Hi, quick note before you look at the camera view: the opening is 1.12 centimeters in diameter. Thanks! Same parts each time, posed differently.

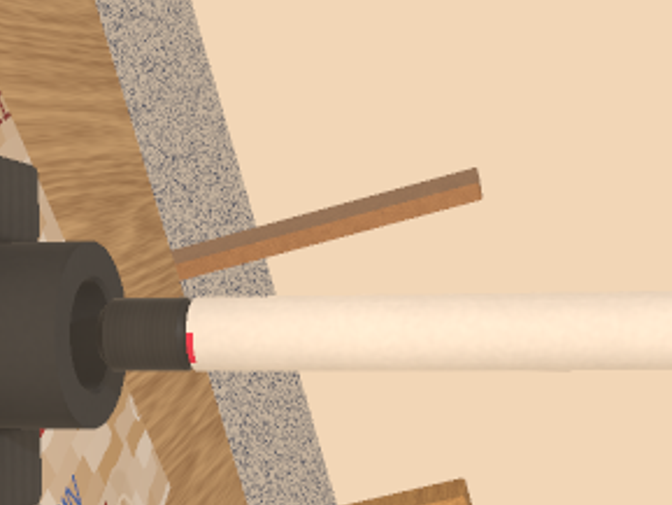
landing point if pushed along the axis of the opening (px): [94, 335]
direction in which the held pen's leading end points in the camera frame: [-0.99, 0.01, 0.16]

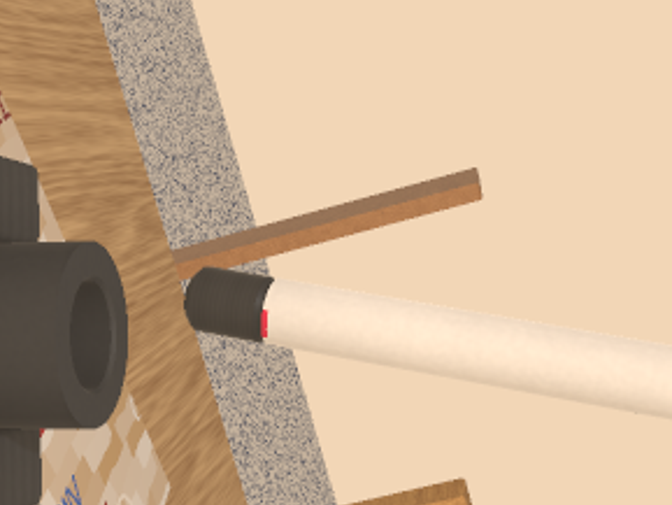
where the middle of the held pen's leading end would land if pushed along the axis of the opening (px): [140, 297]
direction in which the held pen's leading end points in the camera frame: [-0.95, -0.17, 0.25]

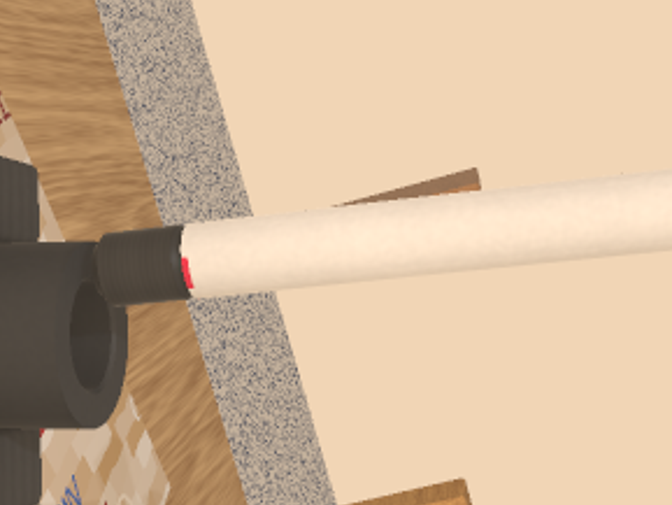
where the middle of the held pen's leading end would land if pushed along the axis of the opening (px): [88, 271]
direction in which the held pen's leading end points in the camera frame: [-0.98, 0.09, 0.19]

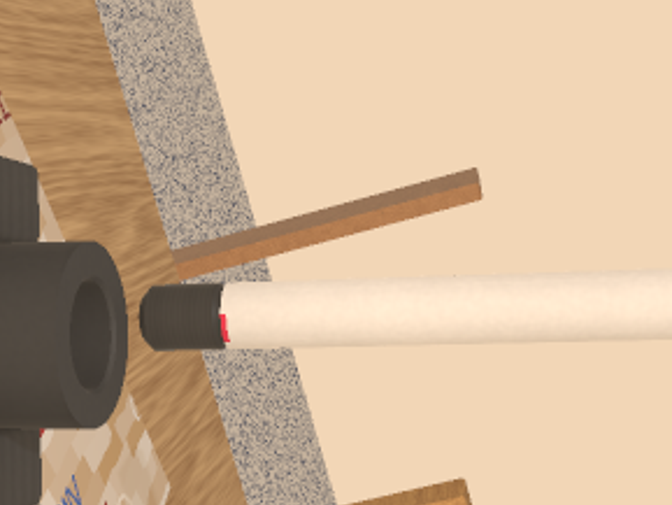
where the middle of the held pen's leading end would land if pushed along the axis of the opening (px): [136, 318]
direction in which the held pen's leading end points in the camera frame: [-0.99, 0.02, 0.16]

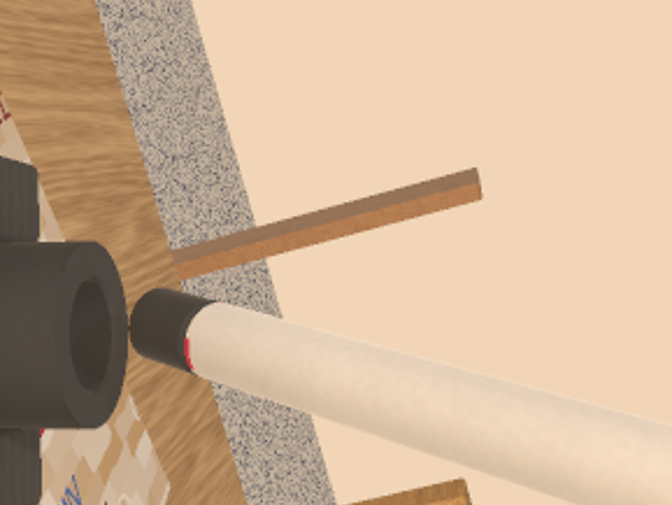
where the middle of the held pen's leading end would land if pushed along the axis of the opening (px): [97, 322]
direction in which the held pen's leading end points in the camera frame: [-0.75, -0.20, 0.64]

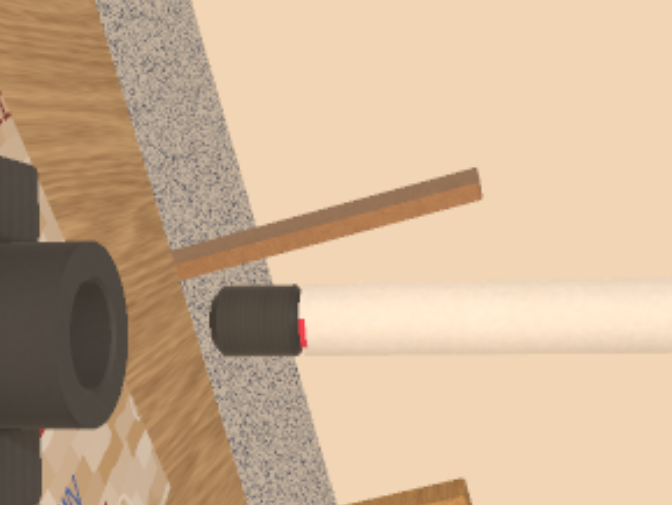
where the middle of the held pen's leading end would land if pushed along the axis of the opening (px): [114, 322]
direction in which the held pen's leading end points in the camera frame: [-0.99, 0.01, 0.16]

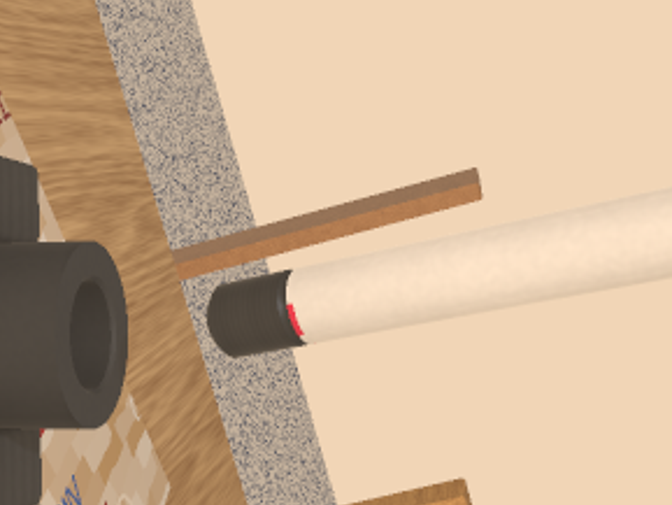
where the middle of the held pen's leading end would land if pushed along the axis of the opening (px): [90, 323]
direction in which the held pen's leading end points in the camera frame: [-0.89, 0.16, 0.43]
